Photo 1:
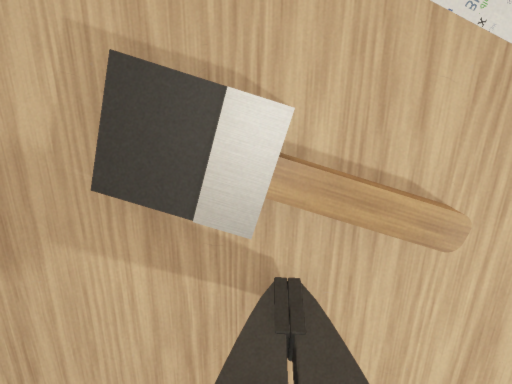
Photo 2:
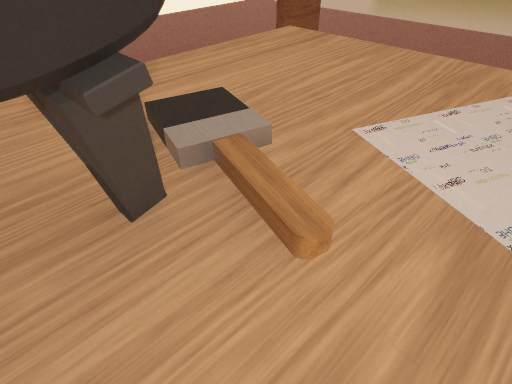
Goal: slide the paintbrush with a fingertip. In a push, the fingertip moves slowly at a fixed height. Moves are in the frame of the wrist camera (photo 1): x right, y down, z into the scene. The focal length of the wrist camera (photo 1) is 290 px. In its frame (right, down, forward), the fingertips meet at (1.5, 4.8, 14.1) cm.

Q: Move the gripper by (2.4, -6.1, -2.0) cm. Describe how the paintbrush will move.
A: It slides, and turns counterclockwise by about 25° (seen from above).

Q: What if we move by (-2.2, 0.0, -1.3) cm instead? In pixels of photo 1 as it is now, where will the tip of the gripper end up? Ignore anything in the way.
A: (238, 301)
